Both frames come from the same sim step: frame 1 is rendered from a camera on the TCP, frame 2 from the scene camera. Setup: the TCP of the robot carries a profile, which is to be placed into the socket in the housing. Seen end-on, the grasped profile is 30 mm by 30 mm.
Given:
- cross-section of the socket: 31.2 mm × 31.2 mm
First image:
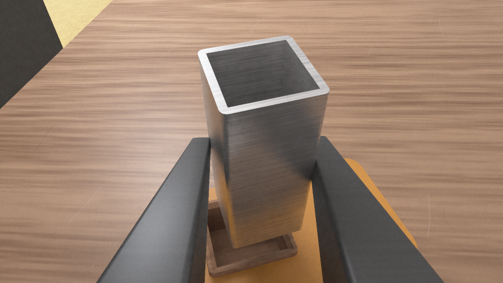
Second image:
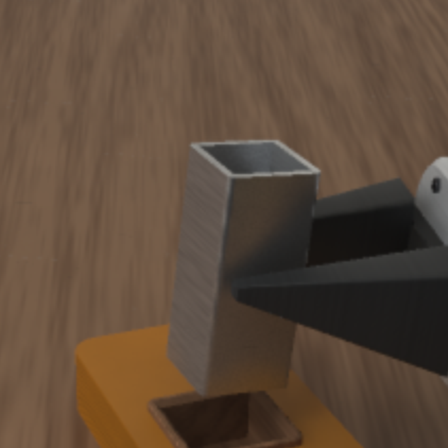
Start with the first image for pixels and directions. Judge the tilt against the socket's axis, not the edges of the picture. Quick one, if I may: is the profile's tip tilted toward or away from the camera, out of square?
Away
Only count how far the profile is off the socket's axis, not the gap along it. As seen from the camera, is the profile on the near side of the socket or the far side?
near
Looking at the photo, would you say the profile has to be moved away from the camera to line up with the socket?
Yes
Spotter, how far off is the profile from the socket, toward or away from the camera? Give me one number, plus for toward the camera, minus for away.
+1.5 mm
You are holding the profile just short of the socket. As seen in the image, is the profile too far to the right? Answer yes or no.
Yes
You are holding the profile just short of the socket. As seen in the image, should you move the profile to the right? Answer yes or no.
No
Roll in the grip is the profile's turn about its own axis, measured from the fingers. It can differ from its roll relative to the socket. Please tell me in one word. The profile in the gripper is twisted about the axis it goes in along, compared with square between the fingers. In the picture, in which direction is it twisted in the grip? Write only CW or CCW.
CCW
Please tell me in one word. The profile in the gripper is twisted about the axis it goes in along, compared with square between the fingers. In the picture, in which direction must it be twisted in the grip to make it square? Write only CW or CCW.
CW
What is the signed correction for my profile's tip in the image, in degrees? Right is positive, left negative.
2°
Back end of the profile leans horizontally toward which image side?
Right
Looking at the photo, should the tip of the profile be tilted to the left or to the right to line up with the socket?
To the right.
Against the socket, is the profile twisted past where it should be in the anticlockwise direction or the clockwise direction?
anticlockwise
